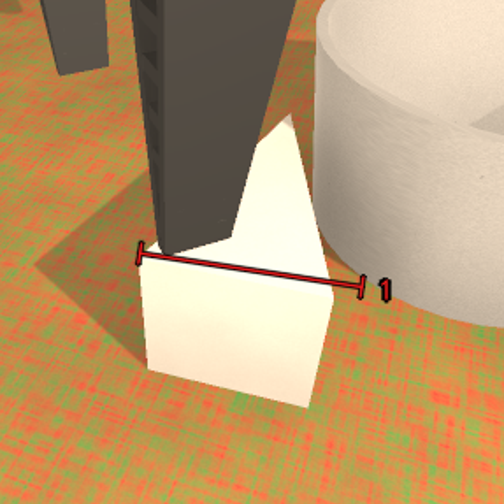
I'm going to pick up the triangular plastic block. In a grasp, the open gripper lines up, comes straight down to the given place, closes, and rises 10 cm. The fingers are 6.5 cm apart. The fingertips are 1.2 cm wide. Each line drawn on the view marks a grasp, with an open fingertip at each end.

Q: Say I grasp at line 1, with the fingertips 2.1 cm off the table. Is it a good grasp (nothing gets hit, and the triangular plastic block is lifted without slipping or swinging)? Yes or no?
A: Yes
